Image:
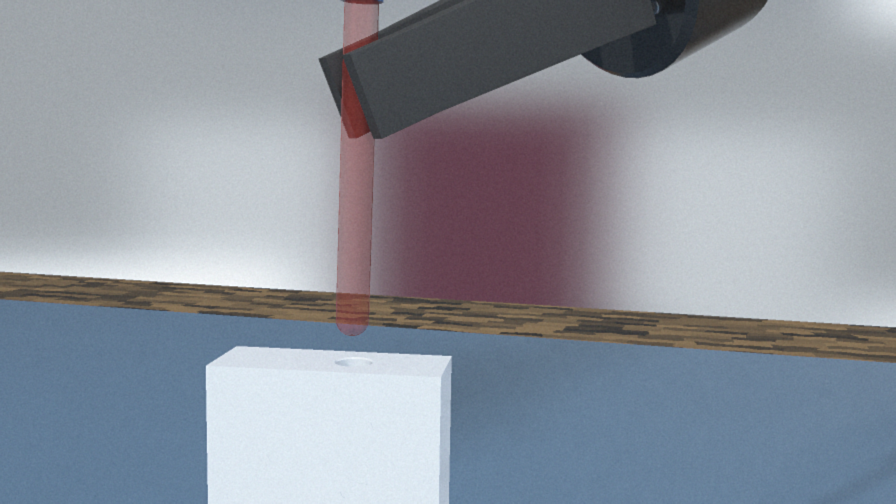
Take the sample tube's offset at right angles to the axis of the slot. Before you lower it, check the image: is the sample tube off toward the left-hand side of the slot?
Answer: Yes
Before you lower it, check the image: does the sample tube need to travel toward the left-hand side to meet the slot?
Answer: No
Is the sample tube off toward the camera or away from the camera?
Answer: away from the camera
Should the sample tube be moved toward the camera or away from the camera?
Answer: toward the camera
